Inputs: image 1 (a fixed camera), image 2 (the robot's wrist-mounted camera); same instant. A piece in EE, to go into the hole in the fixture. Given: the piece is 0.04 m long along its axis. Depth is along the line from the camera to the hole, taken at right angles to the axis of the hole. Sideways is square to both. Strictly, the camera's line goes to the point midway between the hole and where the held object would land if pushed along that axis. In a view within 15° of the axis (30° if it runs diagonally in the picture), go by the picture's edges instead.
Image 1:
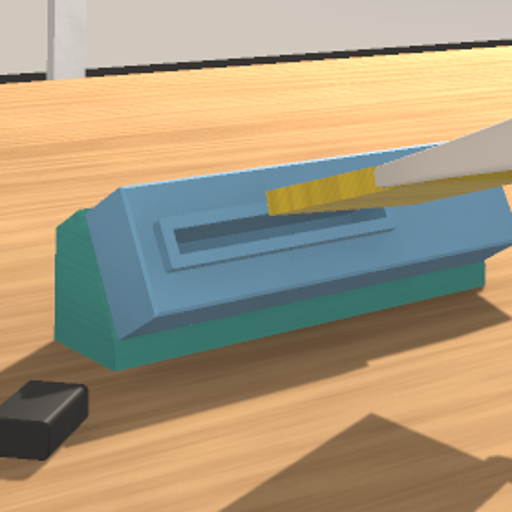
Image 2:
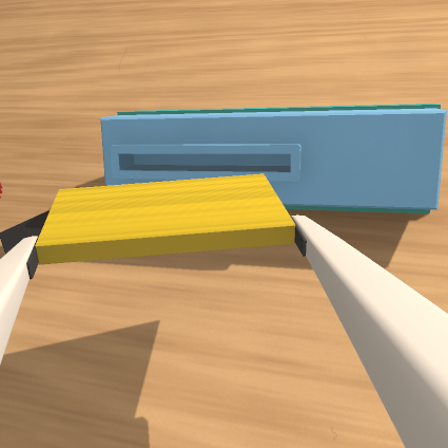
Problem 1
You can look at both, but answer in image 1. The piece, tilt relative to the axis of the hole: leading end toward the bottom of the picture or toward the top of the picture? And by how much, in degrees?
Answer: Up, 17°
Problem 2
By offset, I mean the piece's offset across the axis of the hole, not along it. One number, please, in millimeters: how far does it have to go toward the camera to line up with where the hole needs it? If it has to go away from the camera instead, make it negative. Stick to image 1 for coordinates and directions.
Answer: -6 mm
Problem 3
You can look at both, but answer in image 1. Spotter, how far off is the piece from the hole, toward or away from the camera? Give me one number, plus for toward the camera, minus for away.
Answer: +6 mm
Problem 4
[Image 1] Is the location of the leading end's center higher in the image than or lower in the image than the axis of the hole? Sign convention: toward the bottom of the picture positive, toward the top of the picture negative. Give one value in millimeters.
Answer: 3
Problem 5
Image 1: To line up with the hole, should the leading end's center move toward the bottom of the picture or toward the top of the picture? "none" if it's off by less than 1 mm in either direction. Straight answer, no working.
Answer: Up
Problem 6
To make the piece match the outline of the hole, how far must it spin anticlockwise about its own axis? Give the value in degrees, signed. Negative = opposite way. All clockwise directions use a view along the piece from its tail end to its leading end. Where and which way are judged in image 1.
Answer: 0
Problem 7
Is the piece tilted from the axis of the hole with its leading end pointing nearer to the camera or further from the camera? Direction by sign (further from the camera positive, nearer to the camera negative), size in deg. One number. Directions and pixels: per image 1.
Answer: -16
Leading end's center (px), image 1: [345, 198]
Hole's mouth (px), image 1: [286, 222]
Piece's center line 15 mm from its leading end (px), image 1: [394, 187]
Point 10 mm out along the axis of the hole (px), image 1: [306, 210]
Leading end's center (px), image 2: [162, 189]
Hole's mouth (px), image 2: [200, 162]
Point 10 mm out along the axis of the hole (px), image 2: [193, 166]
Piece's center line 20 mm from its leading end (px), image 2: [164, 213]
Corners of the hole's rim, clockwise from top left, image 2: [118, 154], [290, 154], [290, 172], [119, 170]
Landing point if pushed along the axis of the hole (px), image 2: [189, 174]
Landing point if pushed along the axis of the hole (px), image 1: [278, 240]
